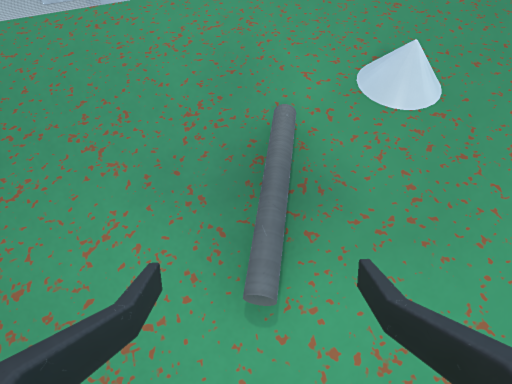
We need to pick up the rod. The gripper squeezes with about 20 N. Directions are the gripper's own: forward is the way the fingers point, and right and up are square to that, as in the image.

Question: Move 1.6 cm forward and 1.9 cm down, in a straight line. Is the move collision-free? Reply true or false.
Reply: true

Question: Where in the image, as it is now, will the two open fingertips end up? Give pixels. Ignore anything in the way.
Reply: (176, 297) and (343, 294)
